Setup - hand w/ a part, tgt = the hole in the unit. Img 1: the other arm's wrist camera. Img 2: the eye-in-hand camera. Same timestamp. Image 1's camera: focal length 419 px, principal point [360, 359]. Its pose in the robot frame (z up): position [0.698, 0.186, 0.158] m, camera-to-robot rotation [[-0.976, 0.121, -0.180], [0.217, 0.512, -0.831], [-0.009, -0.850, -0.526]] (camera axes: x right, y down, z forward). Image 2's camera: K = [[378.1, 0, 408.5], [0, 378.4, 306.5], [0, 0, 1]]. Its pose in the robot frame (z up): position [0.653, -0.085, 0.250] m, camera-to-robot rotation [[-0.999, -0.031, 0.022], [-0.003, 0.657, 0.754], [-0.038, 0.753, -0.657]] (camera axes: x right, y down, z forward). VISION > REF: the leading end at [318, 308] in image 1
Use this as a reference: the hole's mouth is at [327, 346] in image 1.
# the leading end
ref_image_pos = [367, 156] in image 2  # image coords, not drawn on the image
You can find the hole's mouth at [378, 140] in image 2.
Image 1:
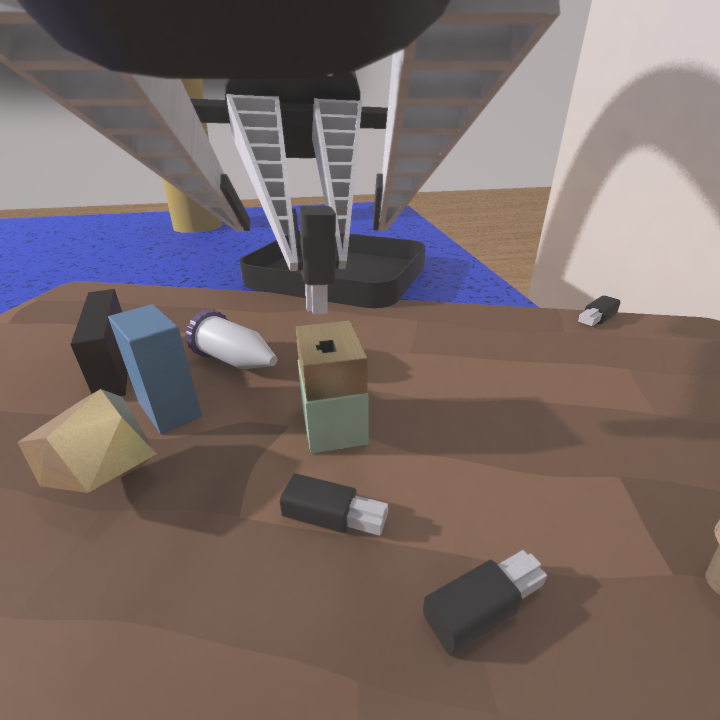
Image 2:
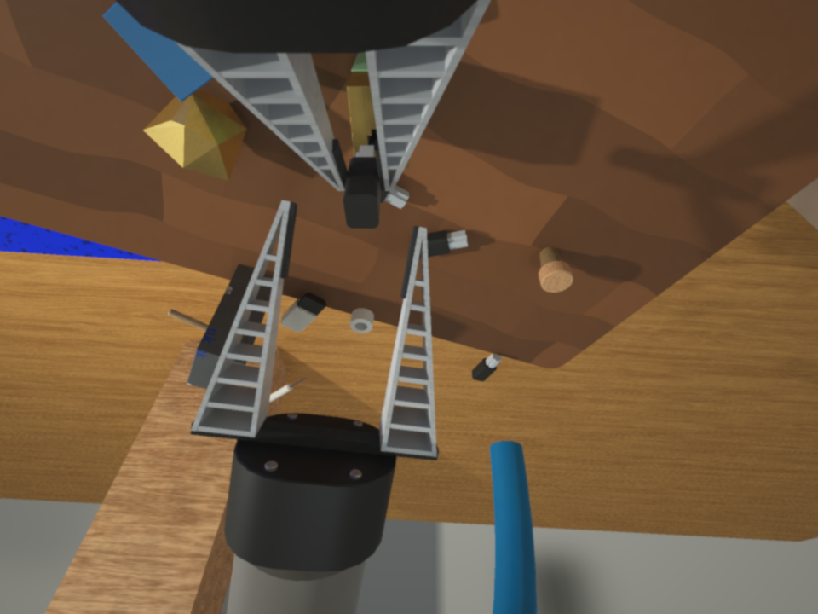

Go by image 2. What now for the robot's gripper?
Tilt the part's tail end 2.9° to the left, pivoting on its leading end. Move the part 3.5 mm to the right and 0.5 mm further from the camera. Then push it straight in.
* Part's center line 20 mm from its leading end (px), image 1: [317, 267]
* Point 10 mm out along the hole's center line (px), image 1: [326, 328]
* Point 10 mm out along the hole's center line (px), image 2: [376, 150]
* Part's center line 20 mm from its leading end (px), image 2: [365, 179]
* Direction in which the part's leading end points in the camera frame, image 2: [-0.01, -0.76, 0.65]
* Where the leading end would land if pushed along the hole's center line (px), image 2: [372, 138]
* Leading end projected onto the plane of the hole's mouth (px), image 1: [320, 345]

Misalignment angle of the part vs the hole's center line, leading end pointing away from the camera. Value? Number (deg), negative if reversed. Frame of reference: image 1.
0.5
